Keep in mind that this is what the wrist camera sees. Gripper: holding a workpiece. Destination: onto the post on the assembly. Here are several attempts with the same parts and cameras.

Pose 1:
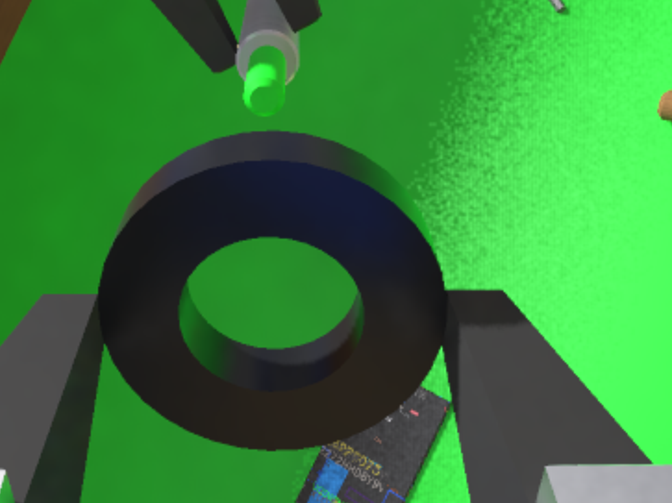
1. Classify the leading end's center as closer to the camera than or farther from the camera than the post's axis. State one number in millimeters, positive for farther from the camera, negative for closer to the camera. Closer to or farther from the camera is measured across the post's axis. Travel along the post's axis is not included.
2.4

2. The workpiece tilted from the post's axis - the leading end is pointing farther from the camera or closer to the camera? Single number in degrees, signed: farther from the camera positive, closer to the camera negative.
0

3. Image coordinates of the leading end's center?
[272, 278]

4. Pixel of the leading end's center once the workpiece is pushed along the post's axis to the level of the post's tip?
[279, 114]

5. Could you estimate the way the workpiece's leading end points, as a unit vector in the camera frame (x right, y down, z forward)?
[0.04, -0.43, 0.90]

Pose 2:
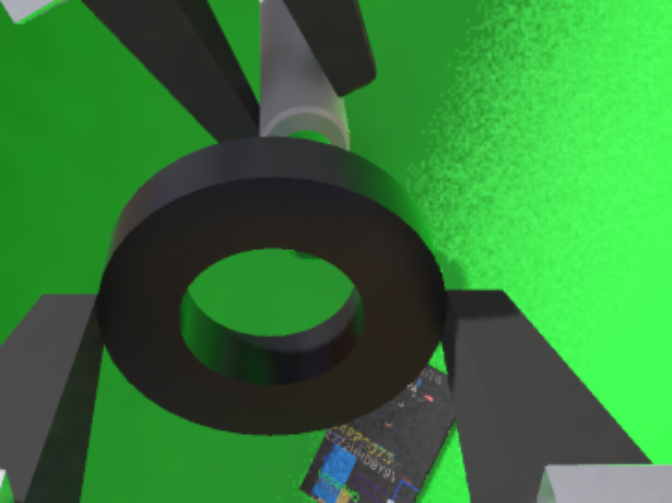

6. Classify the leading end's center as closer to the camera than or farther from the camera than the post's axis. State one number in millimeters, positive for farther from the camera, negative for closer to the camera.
2.7

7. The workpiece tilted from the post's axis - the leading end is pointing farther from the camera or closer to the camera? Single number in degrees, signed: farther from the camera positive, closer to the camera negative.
0

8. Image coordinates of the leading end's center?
[270, 273]

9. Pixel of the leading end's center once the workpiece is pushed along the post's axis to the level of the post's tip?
[270, 264]

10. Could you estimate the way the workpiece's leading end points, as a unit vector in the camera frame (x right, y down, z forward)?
[0.00, -0.55, 0.83]

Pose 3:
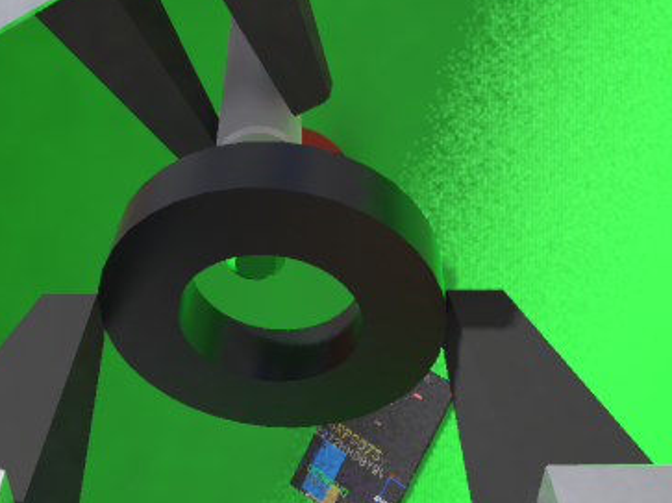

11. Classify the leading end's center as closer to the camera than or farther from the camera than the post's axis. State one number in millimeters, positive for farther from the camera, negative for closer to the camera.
-0.9

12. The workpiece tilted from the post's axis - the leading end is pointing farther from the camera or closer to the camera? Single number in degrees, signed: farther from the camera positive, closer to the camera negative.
-4

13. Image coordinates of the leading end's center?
[275, 271]

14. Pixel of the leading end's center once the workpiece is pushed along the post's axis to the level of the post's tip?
[275, 257]

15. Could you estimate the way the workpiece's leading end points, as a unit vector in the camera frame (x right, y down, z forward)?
[0.11, -0.61, 0.78]
